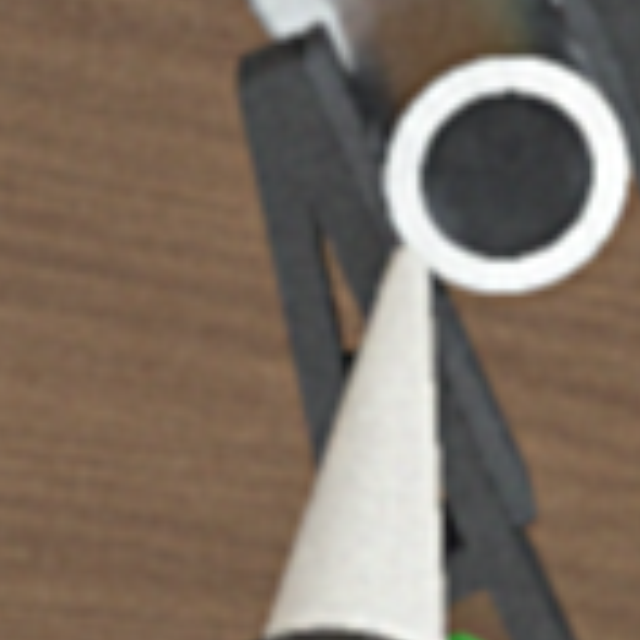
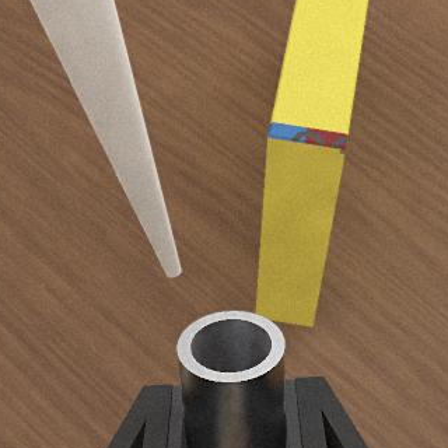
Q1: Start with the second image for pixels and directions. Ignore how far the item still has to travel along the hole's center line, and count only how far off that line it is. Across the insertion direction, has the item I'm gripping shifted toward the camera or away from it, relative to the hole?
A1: It has shifted away from the camera.
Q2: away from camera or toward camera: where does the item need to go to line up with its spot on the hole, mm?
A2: toward camera, 2.5 mm
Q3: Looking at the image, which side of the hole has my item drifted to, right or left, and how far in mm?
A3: Left, 7.1 mm
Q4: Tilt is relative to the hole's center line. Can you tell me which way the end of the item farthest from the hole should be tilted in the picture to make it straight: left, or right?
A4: Right
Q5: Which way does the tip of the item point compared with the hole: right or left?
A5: Right
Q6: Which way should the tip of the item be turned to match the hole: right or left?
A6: Left
